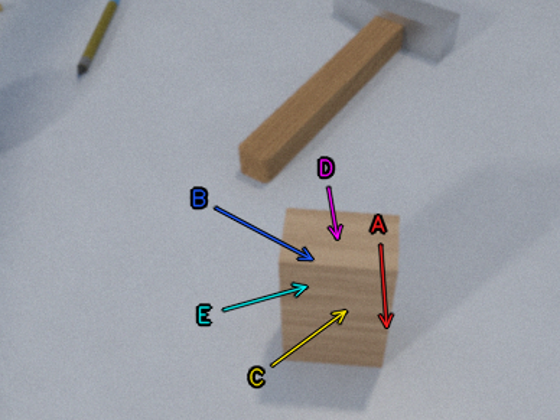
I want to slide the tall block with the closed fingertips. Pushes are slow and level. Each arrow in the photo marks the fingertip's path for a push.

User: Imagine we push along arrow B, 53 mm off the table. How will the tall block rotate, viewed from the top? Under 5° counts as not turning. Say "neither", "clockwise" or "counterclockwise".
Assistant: neither
